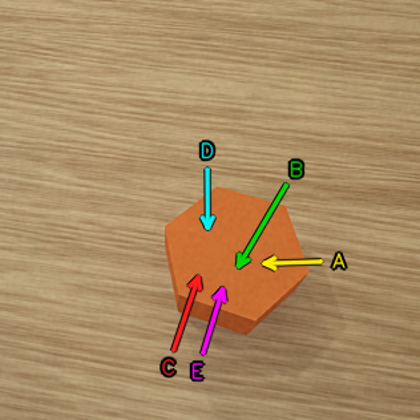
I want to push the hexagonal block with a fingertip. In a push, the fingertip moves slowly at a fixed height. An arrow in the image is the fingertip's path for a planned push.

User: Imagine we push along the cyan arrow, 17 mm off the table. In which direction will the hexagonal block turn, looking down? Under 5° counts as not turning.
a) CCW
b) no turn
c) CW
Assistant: a
